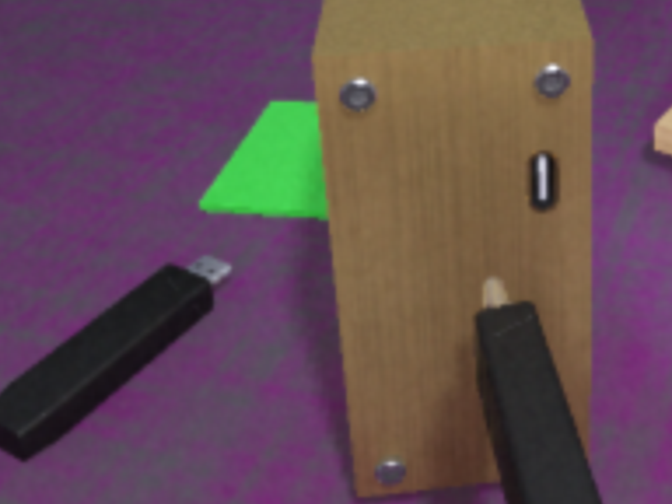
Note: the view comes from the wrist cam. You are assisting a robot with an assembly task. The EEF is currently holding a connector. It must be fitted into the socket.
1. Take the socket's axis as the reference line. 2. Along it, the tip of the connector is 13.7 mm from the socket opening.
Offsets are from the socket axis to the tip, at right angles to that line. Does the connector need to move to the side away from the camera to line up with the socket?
No
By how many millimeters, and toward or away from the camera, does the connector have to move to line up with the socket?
7.2 mm toward the camera.
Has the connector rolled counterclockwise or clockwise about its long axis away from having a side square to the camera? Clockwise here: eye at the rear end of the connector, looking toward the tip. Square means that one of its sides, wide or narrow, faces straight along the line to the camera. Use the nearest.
clockwise
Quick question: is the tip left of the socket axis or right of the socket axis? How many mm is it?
8.6 mm left
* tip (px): [493, 302]
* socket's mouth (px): [543, 182]
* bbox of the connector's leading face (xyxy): [482, 276, 503, 328]
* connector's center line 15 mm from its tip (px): [519, 392]
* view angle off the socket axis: 36°
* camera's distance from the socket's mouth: 14.8 cm
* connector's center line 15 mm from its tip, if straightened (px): [500, 394]
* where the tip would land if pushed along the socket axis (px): [487, 234]
